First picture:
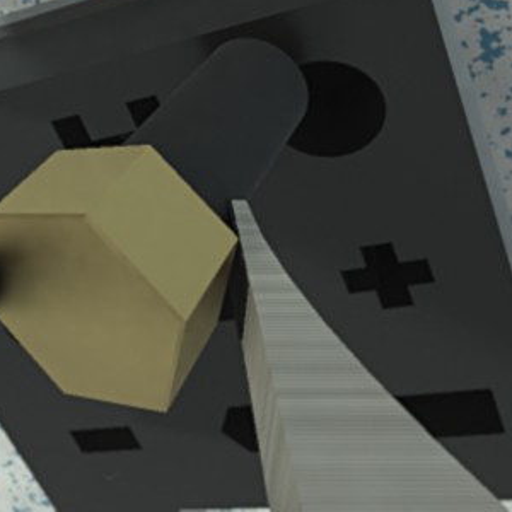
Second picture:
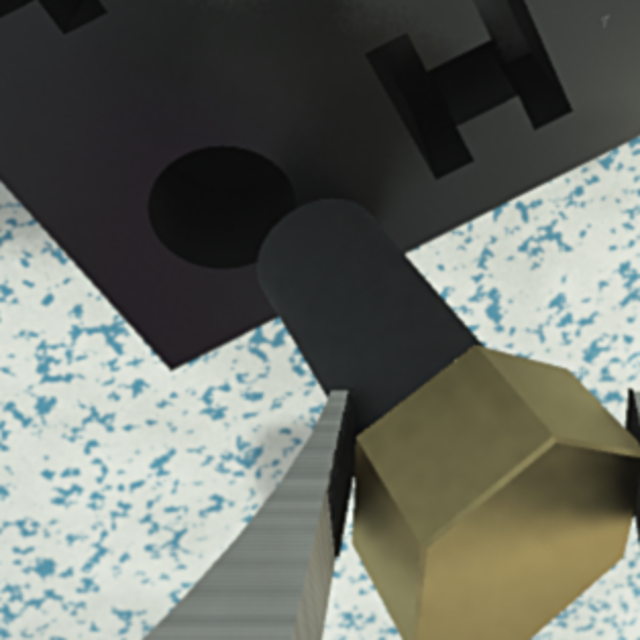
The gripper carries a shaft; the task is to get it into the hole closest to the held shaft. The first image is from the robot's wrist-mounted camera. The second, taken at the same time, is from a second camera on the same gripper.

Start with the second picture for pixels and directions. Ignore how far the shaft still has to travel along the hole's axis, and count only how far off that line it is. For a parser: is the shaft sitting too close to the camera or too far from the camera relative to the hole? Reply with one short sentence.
It is too far from the camera.

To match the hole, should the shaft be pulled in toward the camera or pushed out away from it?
Pulled in

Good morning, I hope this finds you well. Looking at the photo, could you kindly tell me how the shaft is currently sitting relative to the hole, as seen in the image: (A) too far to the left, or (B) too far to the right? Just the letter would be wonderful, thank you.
B

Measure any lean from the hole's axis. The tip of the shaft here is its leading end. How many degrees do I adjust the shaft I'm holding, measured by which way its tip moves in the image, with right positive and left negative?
18°

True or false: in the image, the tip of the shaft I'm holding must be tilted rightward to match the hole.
True

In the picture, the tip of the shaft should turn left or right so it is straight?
right
